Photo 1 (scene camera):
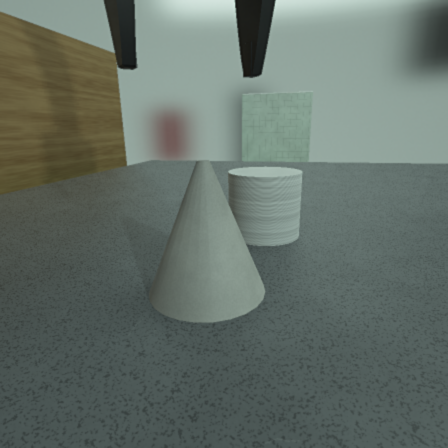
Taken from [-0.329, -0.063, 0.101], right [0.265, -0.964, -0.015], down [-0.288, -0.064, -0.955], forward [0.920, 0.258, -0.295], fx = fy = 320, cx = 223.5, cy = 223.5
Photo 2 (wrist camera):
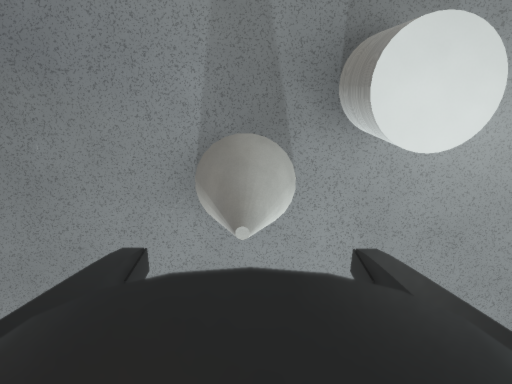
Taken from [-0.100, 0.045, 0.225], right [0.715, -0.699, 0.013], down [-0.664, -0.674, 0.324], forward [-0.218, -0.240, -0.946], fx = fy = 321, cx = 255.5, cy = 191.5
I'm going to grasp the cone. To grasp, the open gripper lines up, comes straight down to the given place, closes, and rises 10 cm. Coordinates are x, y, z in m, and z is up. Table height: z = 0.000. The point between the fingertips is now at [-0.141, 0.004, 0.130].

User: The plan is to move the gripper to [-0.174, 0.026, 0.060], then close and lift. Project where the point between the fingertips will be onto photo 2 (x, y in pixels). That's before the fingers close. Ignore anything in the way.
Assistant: [181, 206]

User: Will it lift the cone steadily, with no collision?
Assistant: No.

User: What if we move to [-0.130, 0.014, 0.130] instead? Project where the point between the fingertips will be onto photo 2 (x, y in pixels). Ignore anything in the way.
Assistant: [252, 221]

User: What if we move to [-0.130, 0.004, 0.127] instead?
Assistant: [272, 236]

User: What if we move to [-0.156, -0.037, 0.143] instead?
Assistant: [304, 383]

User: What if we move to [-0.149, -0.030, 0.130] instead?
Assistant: [299, 330]

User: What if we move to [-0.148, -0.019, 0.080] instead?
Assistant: [273, 245]

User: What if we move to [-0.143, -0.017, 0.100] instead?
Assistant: [280, 258]

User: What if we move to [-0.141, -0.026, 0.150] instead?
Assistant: [320, 357]

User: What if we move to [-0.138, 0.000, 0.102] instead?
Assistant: [261, 228]
